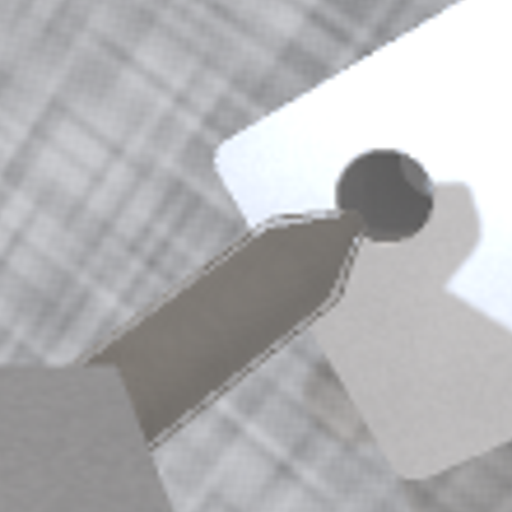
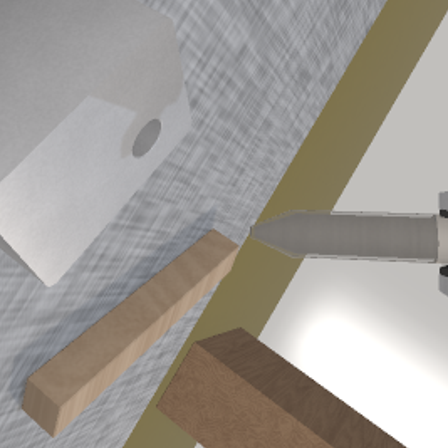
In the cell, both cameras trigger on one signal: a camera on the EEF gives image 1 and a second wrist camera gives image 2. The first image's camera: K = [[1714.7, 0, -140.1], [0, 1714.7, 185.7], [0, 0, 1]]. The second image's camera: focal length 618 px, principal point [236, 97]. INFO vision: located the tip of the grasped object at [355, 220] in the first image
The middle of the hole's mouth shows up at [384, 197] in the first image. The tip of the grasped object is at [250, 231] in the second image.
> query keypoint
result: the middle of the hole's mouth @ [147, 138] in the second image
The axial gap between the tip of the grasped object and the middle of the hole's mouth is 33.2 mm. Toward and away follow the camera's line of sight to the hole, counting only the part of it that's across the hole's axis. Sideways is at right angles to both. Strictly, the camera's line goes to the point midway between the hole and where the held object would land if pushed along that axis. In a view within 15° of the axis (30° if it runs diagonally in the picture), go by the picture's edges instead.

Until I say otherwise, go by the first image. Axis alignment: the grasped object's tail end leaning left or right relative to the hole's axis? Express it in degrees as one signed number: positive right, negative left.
-21
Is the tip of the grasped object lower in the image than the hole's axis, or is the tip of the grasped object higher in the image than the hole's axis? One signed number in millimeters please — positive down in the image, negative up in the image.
-3
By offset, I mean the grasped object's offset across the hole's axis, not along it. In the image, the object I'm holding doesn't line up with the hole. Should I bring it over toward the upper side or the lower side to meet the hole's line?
lower
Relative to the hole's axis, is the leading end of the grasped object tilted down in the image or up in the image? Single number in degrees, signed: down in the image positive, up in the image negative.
-21
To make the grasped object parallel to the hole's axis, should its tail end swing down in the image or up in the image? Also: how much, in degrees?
21° up
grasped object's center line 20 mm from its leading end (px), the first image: [219, 323]
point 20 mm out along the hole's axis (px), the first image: [340, 225]
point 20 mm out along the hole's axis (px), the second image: [215, 181]
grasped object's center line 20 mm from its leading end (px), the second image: [346, 235]
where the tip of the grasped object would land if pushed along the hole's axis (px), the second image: [133, 155]
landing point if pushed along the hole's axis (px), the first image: [426, 172]
